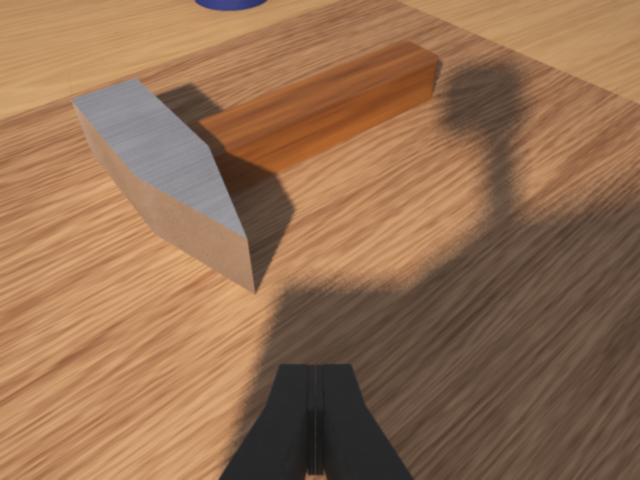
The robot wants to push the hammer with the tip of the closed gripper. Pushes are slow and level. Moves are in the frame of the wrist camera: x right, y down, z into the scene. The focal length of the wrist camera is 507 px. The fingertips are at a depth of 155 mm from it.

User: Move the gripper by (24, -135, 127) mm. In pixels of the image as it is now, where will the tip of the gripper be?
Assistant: (360, 81)

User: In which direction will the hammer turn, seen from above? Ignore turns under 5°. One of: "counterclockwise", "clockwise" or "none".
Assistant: counterclockwise

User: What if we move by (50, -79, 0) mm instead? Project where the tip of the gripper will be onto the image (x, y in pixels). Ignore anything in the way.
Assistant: (478, 135)
